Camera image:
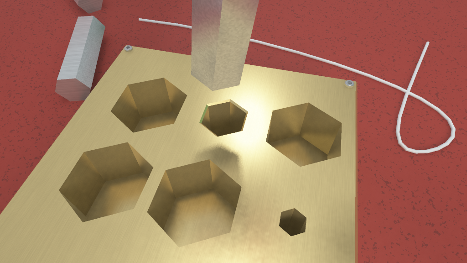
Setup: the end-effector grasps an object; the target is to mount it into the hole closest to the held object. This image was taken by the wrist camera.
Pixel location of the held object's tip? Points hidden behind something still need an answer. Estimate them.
(218, 69)

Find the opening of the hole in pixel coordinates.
(224, 117)

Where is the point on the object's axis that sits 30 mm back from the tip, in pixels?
(224, 17)

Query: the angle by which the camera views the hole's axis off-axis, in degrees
40.1°

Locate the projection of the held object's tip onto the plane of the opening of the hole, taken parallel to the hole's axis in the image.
(221, 118)

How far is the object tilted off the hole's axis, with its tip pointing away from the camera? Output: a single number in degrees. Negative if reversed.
7.9

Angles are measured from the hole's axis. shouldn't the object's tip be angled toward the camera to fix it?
yes

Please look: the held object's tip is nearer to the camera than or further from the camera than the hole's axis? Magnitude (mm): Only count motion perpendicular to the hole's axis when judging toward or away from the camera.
Nearer, 1.2 mm

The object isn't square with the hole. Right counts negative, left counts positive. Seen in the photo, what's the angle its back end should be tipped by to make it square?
7.2°

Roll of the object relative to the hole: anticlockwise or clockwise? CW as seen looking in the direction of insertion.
Anticlockwise
